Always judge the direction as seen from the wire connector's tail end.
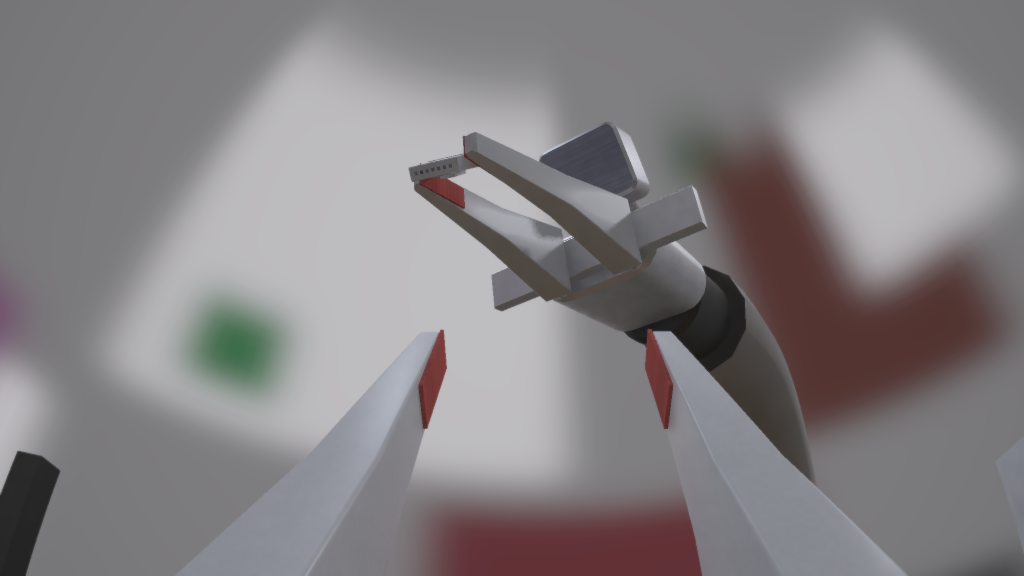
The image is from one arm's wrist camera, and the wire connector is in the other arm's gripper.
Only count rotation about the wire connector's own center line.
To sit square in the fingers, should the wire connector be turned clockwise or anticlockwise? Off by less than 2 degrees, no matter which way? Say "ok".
Clockwise
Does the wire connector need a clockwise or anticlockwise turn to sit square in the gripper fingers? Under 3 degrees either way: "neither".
Clockwise
